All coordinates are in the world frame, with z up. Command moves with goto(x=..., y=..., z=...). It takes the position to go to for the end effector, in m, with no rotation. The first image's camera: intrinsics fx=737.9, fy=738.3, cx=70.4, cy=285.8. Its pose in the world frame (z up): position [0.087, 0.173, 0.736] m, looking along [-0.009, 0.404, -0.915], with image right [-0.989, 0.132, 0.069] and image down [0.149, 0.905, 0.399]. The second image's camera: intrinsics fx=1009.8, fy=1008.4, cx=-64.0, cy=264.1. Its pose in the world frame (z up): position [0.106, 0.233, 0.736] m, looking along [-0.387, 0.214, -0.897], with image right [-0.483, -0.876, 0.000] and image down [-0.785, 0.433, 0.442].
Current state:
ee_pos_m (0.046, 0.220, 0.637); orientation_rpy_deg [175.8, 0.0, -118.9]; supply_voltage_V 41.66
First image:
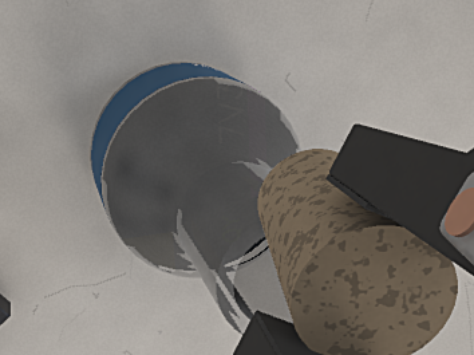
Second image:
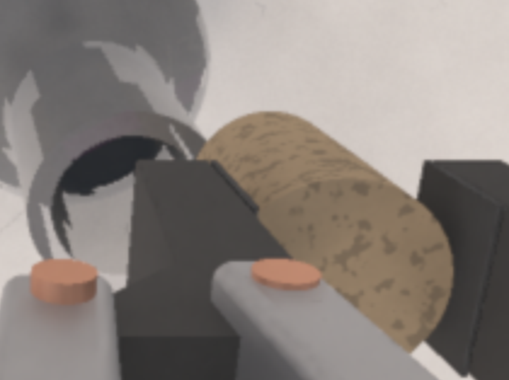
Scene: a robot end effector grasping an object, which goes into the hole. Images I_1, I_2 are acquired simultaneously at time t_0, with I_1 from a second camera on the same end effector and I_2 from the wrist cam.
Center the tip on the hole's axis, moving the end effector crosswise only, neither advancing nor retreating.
goto(x=0.049, y=0.238, z=0.637)

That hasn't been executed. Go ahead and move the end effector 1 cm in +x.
goto(x=0.056, y=0.220, z=0.637)
